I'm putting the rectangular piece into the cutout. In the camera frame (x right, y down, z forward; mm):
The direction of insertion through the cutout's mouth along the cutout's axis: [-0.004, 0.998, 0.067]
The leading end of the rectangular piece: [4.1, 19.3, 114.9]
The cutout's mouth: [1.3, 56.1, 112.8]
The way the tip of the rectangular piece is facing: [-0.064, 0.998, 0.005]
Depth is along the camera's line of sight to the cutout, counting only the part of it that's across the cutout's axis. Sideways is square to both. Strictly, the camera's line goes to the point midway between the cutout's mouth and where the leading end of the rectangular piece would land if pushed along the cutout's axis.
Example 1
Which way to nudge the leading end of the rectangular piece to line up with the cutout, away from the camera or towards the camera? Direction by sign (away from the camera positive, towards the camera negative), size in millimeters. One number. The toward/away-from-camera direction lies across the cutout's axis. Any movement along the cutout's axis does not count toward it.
-4.7

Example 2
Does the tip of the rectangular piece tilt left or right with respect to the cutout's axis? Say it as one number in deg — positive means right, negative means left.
-3.4

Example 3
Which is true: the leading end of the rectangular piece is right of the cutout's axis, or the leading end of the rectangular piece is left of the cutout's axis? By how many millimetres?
2.6 mm right

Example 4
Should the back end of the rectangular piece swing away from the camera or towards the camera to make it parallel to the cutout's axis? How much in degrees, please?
3.6° towards
